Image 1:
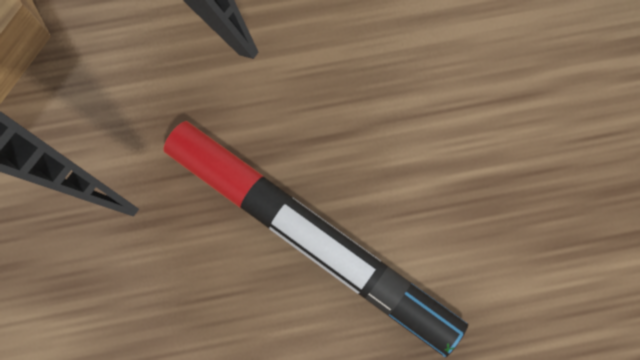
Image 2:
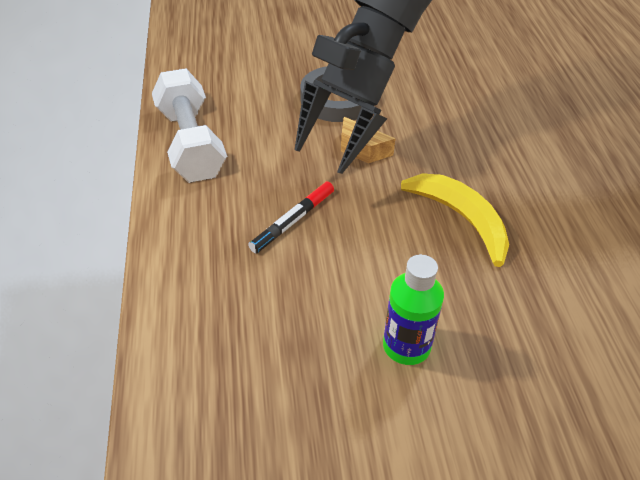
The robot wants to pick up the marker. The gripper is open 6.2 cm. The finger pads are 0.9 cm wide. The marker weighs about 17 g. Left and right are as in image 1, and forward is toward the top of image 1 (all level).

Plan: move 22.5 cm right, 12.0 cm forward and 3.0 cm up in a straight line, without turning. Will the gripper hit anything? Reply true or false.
true
